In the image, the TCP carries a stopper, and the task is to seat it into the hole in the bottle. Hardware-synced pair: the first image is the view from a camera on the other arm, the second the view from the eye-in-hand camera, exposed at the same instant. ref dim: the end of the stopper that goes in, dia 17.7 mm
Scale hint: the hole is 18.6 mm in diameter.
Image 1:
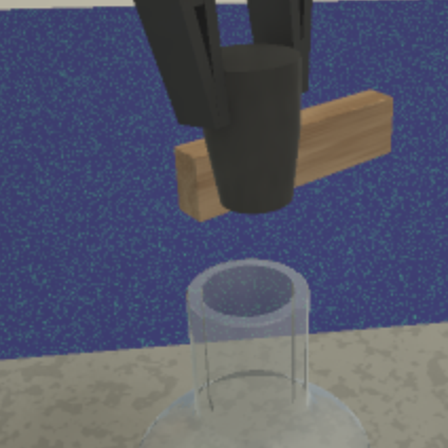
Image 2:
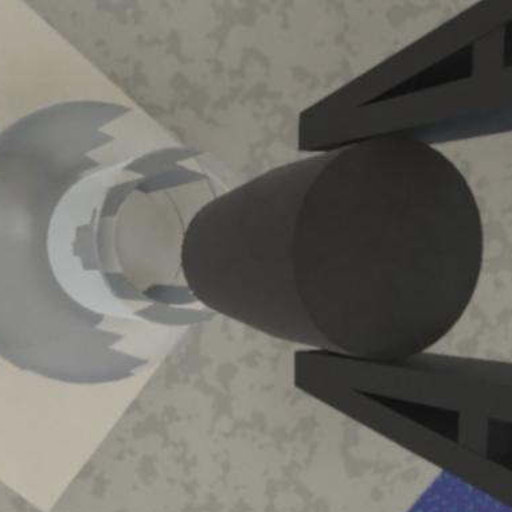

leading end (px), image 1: (256, 198)
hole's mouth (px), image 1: (248, 289)
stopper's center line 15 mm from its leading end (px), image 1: (251, 122)
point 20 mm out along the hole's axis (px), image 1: (244, 199)
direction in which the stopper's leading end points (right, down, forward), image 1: [0.03, 0.90, 0.44]
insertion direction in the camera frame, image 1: [-0.01, 0.89, 0.46]
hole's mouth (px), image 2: (179, 237)
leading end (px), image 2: (236, 254)
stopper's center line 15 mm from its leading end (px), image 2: (309, 252)
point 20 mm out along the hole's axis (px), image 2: (244, 231)
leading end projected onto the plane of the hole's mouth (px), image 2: (174, 256)
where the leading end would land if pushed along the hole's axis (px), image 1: (259, 285)
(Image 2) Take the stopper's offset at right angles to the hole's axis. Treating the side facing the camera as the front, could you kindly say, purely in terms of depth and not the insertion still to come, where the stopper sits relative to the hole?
In front of it
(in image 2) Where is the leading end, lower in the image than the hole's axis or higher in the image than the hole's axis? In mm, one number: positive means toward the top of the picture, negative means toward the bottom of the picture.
-3
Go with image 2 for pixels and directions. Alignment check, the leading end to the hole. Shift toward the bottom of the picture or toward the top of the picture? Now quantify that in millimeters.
3 mm up
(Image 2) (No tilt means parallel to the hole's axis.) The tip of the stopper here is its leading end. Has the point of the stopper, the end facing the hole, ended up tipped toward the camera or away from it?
Toward the camera
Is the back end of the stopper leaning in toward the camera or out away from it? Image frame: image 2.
away
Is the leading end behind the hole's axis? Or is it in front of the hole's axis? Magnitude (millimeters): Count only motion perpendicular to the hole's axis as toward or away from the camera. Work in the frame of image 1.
1 mm behind
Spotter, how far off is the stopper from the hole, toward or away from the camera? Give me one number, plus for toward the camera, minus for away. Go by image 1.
-1 mm
